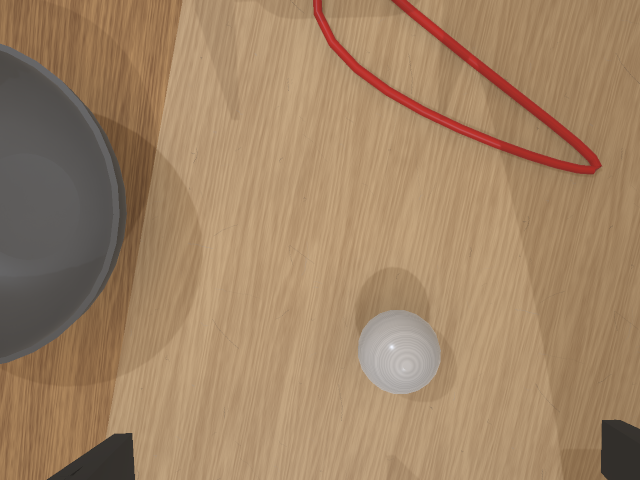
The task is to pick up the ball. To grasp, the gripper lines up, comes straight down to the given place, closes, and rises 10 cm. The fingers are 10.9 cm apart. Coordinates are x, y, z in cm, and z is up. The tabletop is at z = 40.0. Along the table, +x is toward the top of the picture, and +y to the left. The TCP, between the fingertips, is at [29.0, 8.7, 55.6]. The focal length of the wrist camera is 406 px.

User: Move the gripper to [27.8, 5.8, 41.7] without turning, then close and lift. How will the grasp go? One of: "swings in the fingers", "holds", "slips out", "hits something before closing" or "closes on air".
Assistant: holds

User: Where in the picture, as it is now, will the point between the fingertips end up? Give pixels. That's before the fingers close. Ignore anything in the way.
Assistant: [389, 331]

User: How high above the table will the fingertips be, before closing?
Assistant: 1.7 cm

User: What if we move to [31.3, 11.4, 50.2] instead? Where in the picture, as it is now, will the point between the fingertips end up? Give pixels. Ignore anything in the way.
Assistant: [275, 304]

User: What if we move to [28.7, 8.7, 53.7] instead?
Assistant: [359, 424]

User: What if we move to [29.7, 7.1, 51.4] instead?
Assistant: [401, 359]

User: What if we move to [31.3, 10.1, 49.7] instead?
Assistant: [314, 301]

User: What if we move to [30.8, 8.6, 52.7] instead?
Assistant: [362, 338]

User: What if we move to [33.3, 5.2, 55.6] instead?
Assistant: [527, 270]

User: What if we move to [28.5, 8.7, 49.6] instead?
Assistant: [351, 373]
